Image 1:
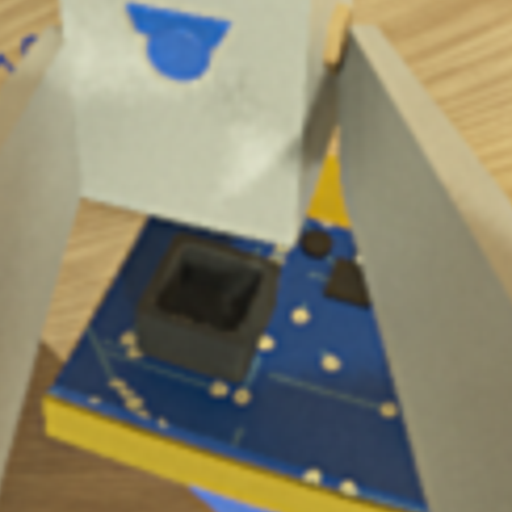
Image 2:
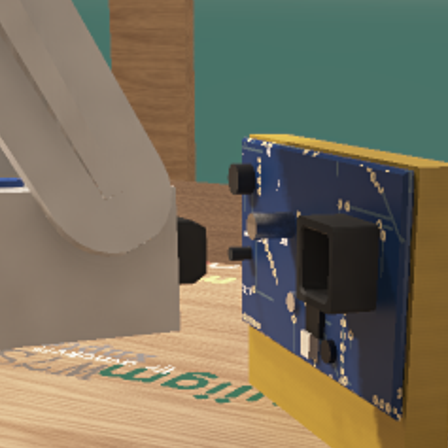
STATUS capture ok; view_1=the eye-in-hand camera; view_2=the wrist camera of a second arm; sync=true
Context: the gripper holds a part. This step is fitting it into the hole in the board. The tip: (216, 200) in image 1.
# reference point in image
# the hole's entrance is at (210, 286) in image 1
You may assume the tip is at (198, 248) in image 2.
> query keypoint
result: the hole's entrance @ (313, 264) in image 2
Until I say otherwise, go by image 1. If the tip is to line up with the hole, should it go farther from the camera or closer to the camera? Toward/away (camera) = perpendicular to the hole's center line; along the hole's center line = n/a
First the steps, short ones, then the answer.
Image 1: tip at (216, 200), hole at (210, 286)
Image 2: tip at (198, 248), hole at (313, 264)
Let g be the gap along the axis, d the offset away from image 1's camera, and s the offset to the right in image 1
s ≈ 0.0 mm
In image 1 it looks 10.2 mm out along the axis: 0.62 g + 0.78 d = 10.2
In image 2 it looks 19.5 mm out along the axis: 0.91 g - 0.04 d + 0.41 s = 19.5
Solving: g = 21.3 mm, d = -3.8 mm
Final answer: farther
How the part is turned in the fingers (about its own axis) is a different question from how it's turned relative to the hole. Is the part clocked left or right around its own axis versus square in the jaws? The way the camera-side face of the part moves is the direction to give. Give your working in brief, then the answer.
Across its tip, its midline runs from (185, 193) to (248, 208)
Square in the fingers, that would run from (183, 200) to (250, 200)
So it's rolled about 18° left
Final answer: left
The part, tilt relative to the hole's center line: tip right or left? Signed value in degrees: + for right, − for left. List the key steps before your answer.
Tip at (216, 200)
20 mm back along its center line: (217, 71)
If it were straight, that would be at (225, 73)
The difference has a component of 8.8 px left
At about 9.36 px/mm, that's 8.8 / 9.36 = 0.9 mm
Its back end leans asin(0.9 / 20) = 3° that way, so its tip points right
Final answer: 3
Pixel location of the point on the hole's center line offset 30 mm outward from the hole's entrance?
(222, 124)
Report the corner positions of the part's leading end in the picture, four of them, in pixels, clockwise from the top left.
(195, 171), (258, 185), (238, 231), (174, 216)
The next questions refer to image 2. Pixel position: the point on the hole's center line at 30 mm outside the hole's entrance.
(151, 274)
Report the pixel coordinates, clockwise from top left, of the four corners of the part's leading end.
(189, 222), (206, 227), (207, 274), (191, 267)
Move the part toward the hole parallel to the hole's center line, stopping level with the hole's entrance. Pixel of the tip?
(311, 242)
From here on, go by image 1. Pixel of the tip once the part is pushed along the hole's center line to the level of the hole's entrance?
(208, 309)
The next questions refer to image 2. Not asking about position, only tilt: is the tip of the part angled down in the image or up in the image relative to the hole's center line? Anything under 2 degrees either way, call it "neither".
neither
